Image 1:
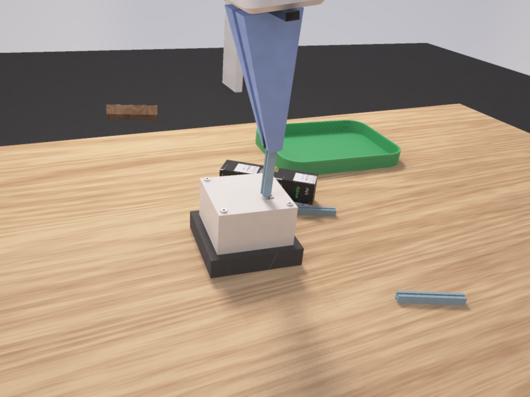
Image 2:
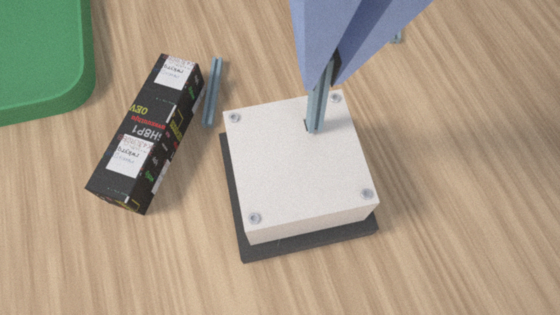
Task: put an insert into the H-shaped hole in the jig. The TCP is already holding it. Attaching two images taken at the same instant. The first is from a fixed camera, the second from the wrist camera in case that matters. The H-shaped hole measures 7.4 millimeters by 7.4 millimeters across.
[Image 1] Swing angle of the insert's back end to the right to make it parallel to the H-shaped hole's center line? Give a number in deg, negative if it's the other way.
-2

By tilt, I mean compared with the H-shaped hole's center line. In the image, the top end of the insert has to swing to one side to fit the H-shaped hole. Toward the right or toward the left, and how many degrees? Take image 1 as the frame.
Toward the left, 2°

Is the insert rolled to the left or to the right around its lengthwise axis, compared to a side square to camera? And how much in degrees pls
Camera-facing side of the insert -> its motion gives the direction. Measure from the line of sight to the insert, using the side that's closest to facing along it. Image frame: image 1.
Can't tell exactly from this view: somewhere between 26° left and 30° right. I'd look again from closer, or from another side.

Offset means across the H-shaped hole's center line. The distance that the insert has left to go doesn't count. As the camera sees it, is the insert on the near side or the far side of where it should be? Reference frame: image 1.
the near side

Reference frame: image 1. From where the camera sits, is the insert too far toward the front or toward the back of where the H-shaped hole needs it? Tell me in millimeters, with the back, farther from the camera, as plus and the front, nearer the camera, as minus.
-1.2 mm

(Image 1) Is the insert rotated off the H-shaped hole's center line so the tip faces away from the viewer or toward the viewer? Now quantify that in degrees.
1° toward
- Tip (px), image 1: (265, 194)
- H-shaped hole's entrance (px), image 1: (269, 197)
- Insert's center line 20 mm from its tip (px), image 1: (268, 173)
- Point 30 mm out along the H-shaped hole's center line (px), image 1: (272, 165)
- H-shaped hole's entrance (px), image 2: (311, 123)
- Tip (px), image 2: (313, 126)
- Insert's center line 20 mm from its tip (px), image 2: (316, 106)
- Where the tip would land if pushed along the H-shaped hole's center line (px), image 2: (313, 129)
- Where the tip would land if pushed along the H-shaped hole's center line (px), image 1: (265, 197)
